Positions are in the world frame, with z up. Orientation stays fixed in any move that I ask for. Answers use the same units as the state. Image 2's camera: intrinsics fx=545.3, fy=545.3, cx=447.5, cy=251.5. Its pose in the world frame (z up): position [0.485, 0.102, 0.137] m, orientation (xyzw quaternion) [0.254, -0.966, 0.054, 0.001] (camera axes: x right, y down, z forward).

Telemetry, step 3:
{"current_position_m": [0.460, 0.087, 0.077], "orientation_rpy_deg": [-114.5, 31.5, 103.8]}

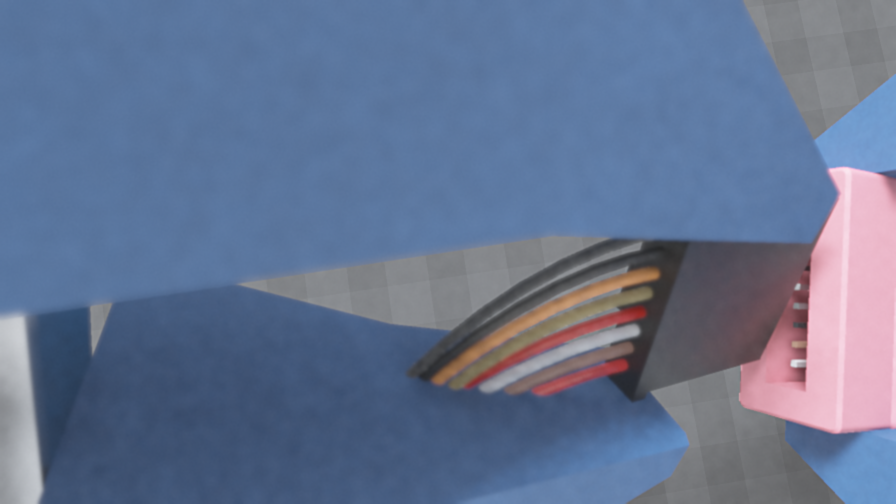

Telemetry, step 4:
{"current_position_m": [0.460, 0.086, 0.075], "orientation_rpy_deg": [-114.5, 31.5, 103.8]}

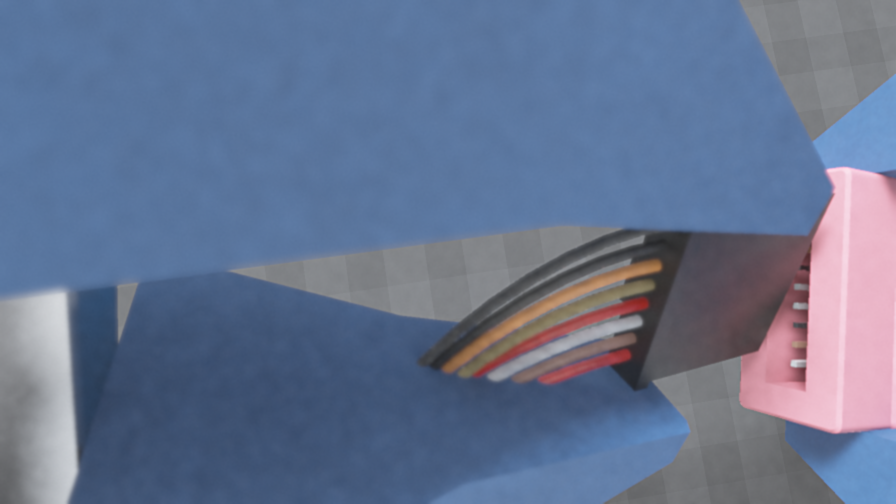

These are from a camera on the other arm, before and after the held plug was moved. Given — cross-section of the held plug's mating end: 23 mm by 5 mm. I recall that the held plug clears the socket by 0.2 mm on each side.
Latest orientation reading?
[-114.5, 31.5, 103.8]
